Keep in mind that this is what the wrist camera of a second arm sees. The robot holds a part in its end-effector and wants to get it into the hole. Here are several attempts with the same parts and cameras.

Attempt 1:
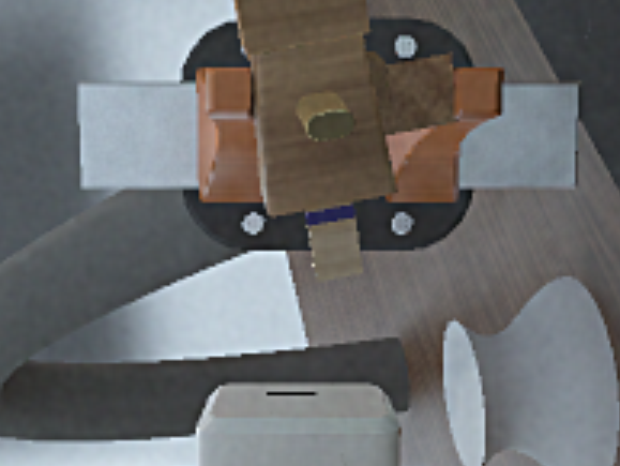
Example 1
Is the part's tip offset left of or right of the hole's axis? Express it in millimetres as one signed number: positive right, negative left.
6.6
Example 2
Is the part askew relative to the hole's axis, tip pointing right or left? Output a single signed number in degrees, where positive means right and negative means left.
9
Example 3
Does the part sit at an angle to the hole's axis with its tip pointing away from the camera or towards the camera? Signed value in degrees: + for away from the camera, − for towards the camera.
16
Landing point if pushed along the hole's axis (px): (338, 404)
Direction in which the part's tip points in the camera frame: [0.16, 0.87, 0.46]
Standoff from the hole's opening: 17.4 mm

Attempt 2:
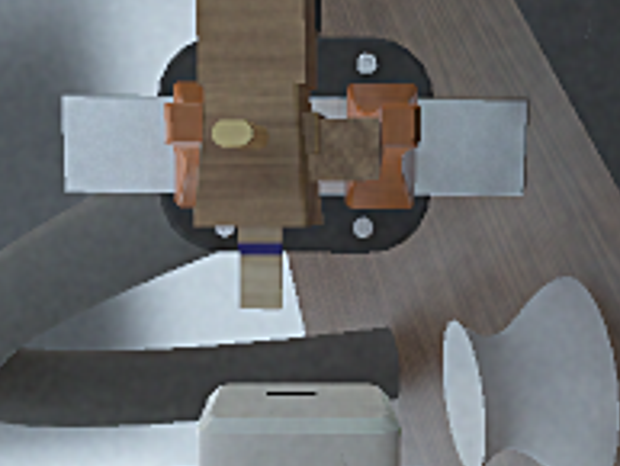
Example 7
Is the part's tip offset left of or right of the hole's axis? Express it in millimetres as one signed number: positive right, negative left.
-4.3
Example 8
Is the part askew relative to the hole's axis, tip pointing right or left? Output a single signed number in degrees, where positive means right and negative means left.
0
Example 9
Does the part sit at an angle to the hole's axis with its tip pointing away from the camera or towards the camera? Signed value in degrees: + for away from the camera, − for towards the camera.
-1
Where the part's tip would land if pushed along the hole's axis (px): (262, 388)
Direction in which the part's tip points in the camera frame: [0.01, 0.98, 0.19]
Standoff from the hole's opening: 11.7 mm

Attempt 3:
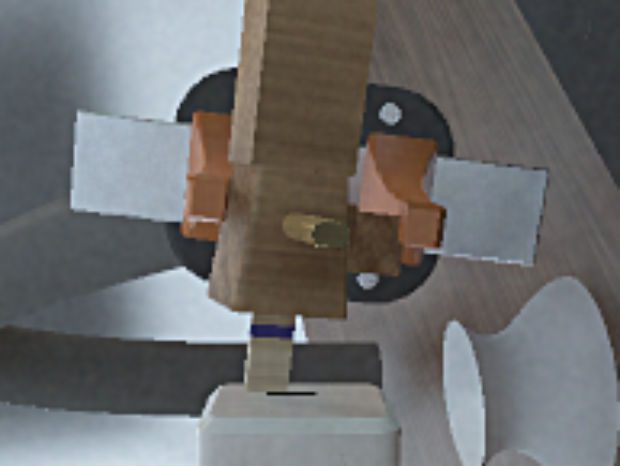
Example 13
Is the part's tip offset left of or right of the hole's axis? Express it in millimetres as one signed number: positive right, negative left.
-3.7
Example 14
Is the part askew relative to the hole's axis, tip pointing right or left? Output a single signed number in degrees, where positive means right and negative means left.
-7
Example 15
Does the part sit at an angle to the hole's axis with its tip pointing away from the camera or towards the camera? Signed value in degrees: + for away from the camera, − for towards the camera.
2
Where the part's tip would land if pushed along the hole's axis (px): (265, 396)
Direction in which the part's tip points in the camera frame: [-0.12, 0.97, 0.23]
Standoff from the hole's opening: 0.8 mm

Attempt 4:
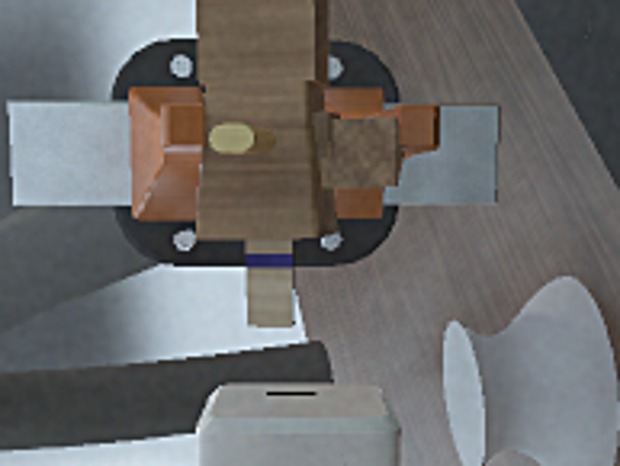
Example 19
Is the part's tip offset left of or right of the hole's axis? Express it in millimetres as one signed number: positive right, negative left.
-2.8
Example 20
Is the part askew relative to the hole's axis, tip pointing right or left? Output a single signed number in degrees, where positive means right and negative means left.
1
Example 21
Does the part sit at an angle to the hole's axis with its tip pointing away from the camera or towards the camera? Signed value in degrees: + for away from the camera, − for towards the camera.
0
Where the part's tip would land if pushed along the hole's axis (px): (271, 406)
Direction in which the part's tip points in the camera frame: [0.02, 0.98, 0.21]
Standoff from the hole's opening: 10.8 mm
